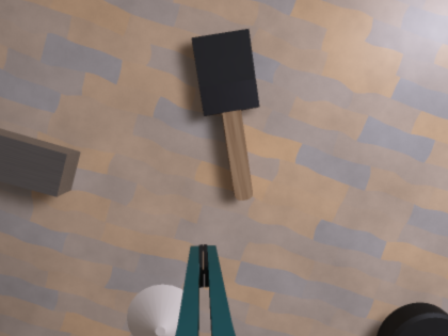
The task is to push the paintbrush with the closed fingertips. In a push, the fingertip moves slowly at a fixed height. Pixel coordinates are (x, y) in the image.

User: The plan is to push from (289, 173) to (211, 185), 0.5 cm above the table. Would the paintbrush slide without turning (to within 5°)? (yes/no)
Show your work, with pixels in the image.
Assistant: In the image, it goes mostly left.
The center of mass is at (229, 103).
The push's line passes below the center of mass.
Pushing left, below the center of mass, turns it clockwise.
Answer: no
